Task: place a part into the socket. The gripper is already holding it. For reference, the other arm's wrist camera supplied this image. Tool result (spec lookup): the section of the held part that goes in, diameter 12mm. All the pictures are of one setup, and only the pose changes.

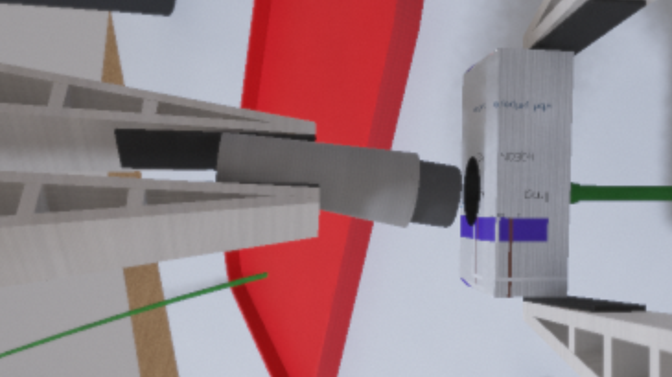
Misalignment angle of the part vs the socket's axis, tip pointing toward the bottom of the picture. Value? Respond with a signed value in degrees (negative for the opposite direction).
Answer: +7.9

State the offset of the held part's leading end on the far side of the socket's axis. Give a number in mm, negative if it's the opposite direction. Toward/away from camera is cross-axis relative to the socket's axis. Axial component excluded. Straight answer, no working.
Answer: -2.7

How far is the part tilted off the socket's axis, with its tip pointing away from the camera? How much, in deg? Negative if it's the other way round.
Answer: +0.8
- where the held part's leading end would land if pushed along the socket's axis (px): (474, 197)
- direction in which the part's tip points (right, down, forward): [0.96, 0.13, 0.23]

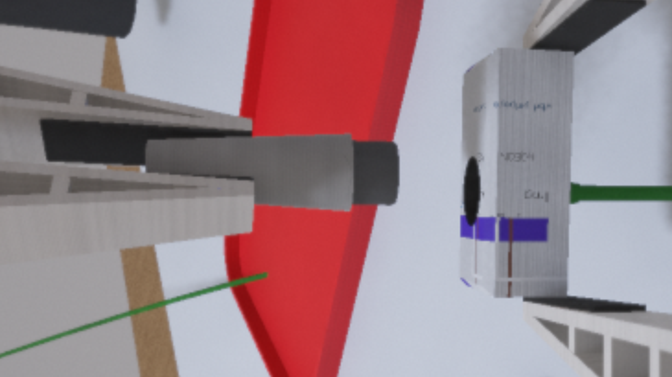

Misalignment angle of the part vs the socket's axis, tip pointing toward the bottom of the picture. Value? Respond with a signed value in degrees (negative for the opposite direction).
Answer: -0.1

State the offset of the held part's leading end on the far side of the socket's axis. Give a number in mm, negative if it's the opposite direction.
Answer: -2.9

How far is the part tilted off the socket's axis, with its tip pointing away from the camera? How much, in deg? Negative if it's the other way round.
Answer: +0.2
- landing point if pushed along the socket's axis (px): (475, 175)
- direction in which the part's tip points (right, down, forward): [0.98, 0.00, 0.21]

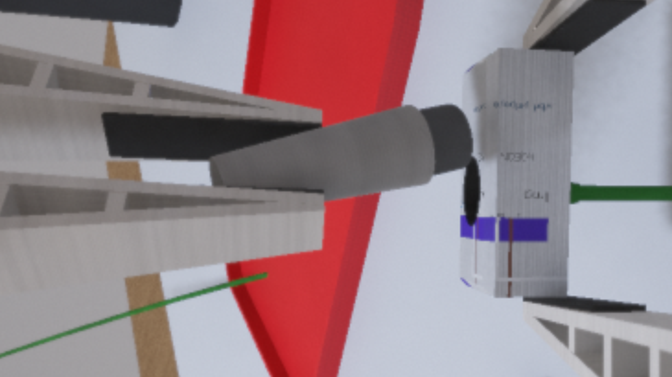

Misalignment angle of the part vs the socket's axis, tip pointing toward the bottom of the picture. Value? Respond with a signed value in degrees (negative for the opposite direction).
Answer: -13.0

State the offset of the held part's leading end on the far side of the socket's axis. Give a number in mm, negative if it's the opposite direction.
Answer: -9.3

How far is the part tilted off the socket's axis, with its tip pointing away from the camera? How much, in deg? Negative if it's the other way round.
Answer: +14.5
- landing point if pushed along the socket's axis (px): (486, 137)
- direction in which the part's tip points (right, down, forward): [0.88, -0.25, 0.41]

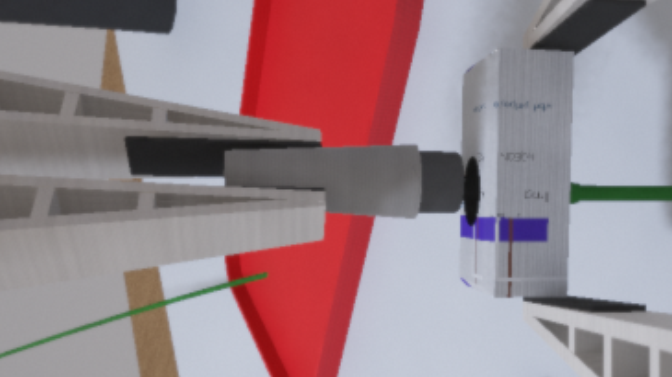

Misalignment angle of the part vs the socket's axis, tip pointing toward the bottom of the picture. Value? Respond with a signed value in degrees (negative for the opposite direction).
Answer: 0.0

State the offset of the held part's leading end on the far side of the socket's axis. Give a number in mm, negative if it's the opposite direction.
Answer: -0.1

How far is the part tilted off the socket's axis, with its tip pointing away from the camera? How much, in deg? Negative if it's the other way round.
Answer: 0.0
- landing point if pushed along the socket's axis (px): (471, 182)
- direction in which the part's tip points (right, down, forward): [0.98, 0.00, 0.21]

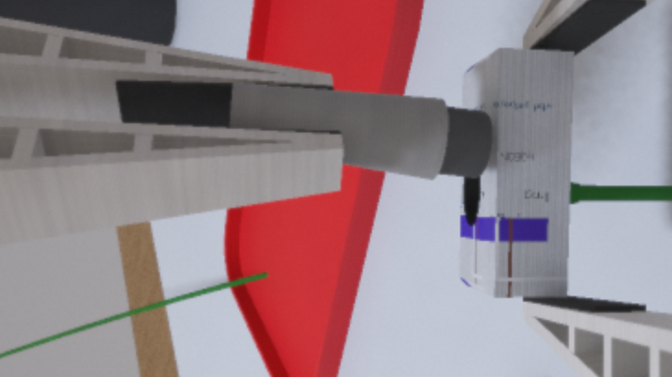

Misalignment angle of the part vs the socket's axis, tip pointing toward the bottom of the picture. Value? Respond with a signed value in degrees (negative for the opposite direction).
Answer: +5.1

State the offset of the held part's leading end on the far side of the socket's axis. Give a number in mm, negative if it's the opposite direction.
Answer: -12.0

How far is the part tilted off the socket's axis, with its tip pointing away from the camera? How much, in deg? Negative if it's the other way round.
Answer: +3.0
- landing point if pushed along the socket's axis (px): (489, 145)
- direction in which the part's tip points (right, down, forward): [0.96, 0.08, 0.27]

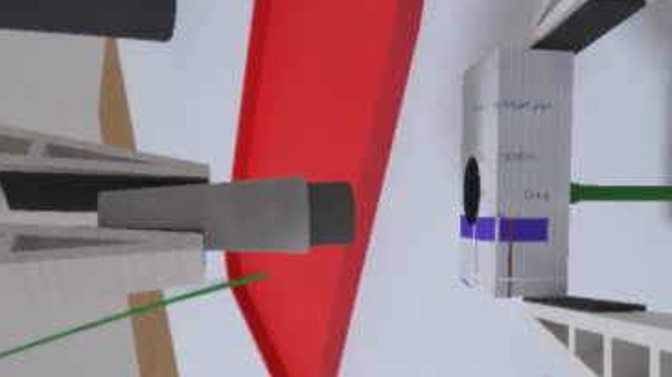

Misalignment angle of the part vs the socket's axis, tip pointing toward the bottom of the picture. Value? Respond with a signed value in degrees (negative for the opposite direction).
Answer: -2.4

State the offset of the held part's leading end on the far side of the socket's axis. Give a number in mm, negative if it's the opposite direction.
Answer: -1.0

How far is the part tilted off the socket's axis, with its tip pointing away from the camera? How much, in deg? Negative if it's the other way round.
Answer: +2.8
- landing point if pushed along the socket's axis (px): (472, 214)
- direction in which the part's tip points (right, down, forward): [0.97, -0.05, 0.25]

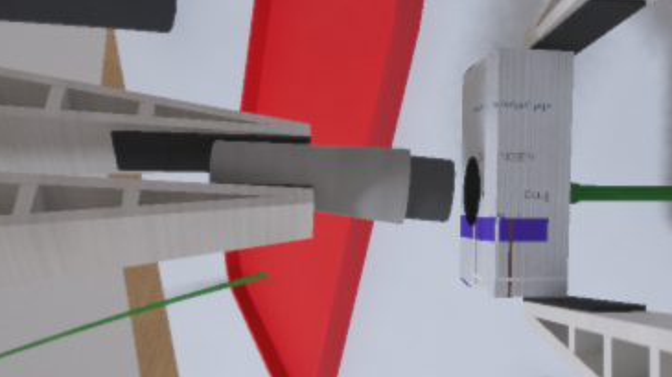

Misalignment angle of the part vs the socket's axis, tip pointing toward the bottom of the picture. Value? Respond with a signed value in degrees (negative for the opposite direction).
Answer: +4.5

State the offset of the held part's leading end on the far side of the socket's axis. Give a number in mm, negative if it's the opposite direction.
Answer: -3.9

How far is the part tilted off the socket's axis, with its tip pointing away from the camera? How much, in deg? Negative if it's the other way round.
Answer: -5.0
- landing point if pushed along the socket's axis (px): (476, 191)
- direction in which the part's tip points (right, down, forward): [0.99, 0.08, 0.13]

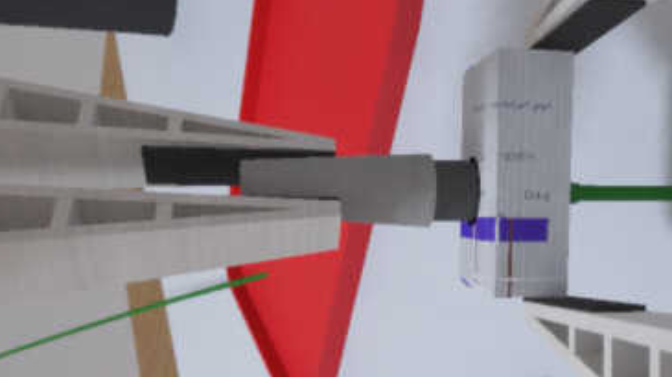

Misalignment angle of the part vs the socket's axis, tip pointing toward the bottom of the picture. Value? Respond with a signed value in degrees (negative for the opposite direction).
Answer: 0.0

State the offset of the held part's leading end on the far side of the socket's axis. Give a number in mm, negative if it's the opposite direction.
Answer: 0.0

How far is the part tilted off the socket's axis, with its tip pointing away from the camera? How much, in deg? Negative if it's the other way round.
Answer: 0.0
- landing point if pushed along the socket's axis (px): (471, 191)
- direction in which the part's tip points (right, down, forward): [0.98, 0.00, 0.21]
